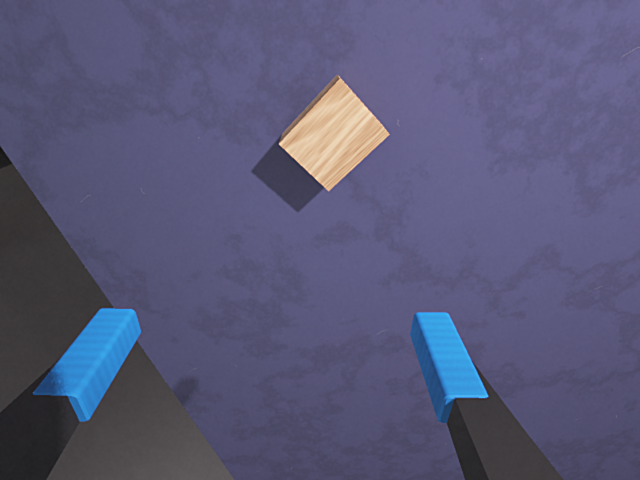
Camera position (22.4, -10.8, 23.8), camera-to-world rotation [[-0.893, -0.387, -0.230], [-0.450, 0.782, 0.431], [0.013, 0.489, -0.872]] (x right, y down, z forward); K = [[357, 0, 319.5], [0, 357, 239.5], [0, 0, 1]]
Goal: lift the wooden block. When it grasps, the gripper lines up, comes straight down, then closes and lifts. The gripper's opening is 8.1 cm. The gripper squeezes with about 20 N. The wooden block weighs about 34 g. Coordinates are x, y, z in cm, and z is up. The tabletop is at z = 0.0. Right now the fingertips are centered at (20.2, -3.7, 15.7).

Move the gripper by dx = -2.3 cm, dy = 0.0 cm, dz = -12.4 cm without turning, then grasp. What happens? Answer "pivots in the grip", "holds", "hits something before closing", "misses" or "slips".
misses
